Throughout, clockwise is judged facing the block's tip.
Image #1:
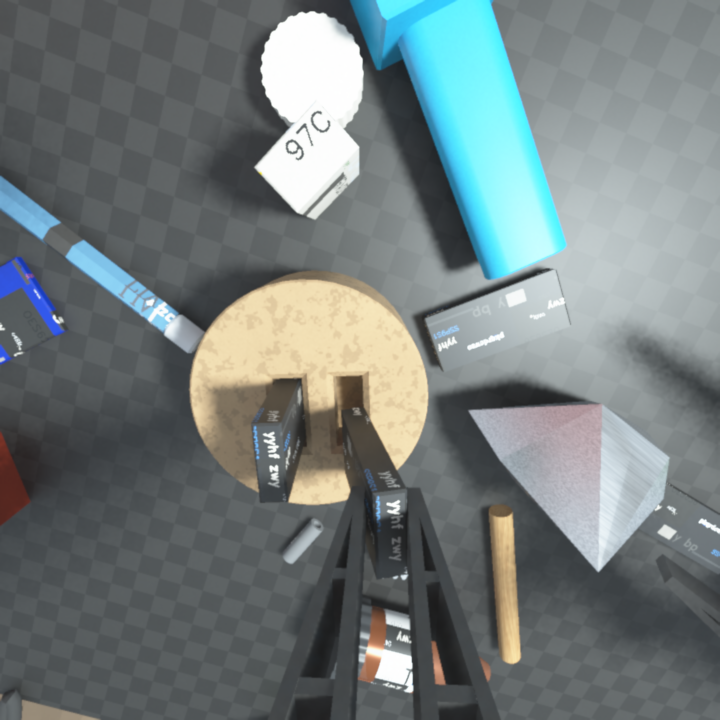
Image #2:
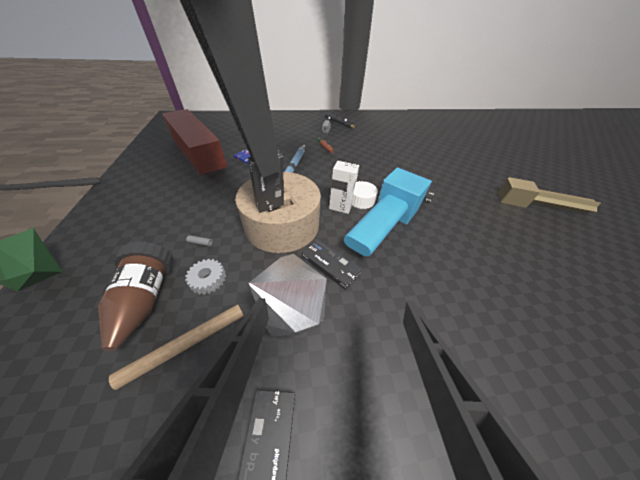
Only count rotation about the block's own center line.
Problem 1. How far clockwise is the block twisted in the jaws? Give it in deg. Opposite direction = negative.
+2
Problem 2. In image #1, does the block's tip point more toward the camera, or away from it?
away
